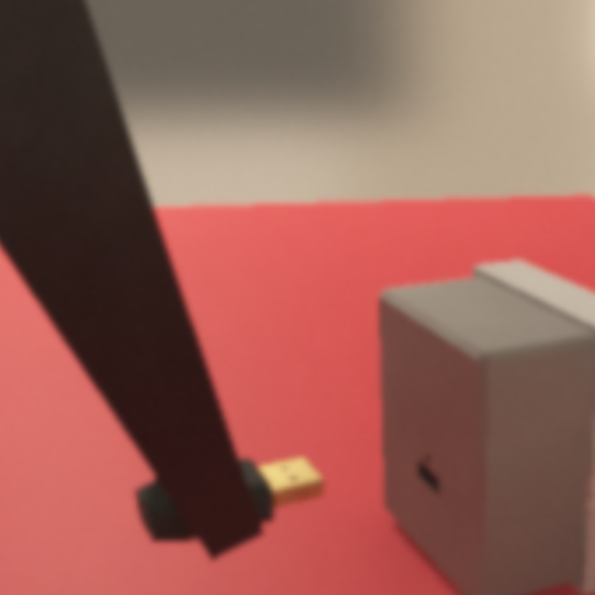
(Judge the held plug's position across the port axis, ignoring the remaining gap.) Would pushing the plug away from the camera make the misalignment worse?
No

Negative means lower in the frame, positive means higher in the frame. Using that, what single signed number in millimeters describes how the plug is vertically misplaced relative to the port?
+6 mm

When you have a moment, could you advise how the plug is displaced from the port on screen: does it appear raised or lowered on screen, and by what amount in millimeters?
Raised, 6 mm
